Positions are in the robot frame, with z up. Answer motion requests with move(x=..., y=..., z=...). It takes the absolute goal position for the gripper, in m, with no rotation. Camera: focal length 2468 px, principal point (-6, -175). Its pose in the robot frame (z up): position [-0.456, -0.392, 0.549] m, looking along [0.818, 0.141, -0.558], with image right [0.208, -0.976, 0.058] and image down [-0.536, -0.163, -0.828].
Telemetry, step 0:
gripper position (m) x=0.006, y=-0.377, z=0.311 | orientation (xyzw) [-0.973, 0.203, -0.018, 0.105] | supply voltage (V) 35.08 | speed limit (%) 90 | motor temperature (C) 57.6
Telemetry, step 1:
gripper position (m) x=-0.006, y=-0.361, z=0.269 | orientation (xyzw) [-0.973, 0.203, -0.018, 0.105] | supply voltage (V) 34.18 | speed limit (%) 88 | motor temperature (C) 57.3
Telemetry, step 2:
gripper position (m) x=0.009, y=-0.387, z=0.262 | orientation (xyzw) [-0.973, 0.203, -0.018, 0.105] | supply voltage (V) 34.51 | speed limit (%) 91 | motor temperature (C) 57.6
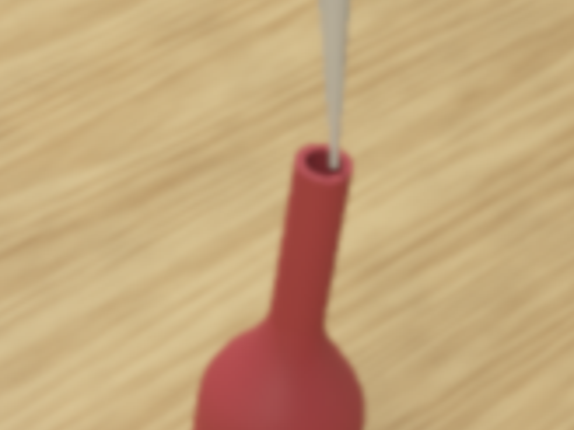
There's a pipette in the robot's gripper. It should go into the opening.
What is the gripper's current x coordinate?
0.009
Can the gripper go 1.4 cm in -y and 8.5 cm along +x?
move(x=0.094, y=-0.401, z=0.262)
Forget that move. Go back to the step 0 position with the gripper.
move(x=0.006, y=-0.377, z=0.311)
